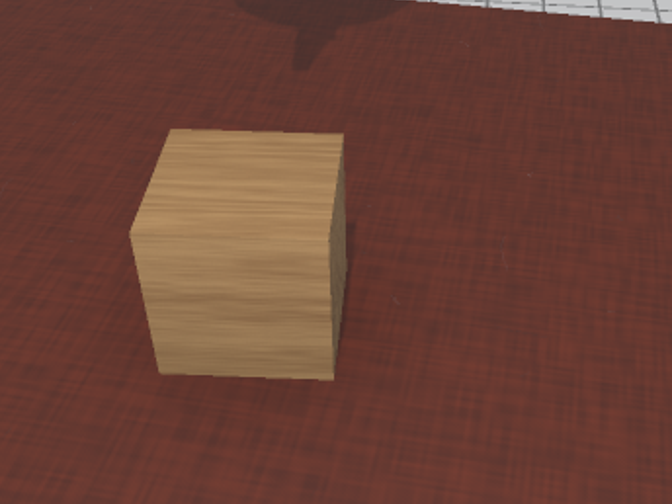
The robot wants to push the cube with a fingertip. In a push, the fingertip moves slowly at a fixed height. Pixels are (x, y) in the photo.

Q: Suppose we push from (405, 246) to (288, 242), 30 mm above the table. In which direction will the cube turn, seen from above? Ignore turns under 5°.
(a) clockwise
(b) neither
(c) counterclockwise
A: b
